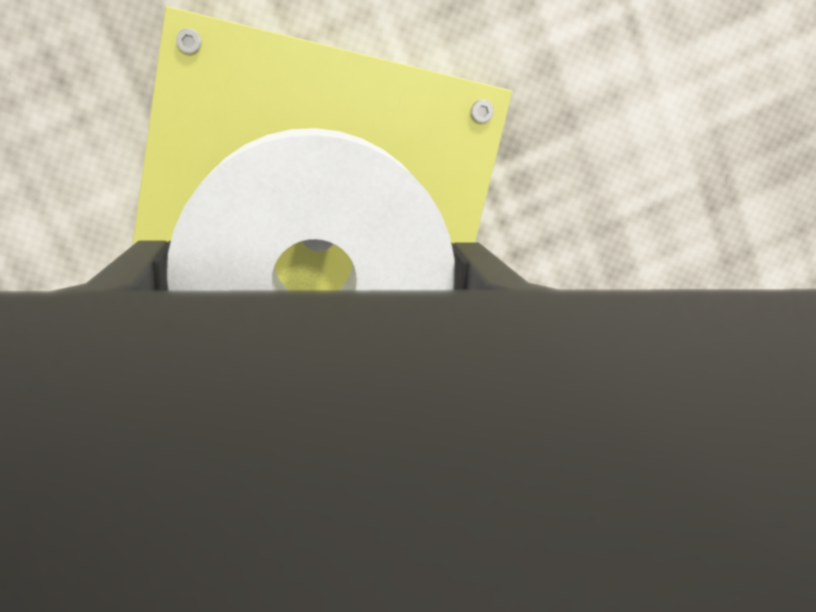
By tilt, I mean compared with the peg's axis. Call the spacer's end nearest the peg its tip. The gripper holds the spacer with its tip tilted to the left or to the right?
The tip is tilted to the left.
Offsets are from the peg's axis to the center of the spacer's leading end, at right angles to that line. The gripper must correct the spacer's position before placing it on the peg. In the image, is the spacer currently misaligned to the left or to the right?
To the left
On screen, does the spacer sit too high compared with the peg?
No
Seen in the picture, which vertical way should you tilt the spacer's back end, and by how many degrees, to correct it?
Up, 3°
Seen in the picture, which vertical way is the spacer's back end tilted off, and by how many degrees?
Down, 3°
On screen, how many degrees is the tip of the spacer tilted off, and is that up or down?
3°, up
